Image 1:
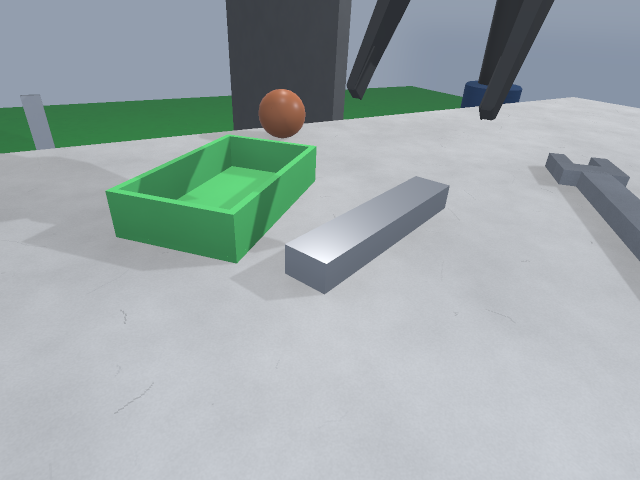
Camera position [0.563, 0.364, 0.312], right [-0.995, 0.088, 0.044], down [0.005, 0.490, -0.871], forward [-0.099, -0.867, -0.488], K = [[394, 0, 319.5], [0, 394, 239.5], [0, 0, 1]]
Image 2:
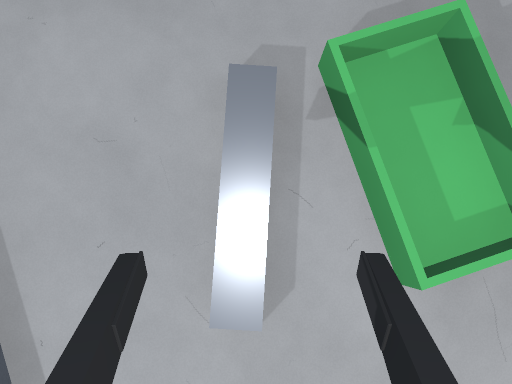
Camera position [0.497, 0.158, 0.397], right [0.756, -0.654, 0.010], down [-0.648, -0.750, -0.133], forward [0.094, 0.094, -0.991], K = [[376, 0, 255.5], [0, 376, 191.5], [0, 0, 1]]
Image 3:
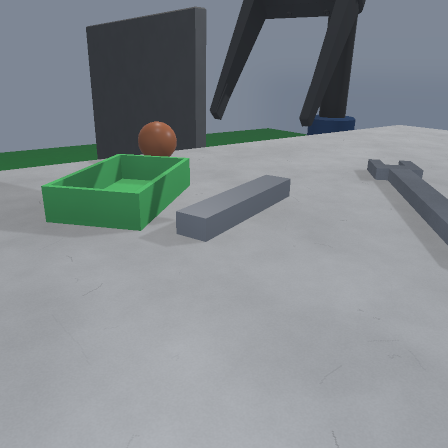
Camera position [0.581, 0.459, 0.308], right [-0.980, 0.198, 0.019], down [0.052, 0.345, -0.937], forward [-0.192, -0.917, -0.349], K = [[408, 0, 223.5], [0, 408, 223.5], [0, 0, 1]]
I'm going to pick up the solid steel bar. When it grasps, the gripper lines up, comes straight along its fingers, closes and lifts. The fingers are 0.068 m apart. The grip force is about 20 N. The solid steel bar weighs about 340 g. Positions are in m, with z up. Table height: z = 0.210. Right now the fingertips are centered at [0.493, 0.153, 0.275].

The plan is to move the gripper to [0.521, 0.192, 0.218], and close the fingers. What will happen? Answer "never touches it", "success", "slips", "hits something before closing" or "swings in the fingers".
success
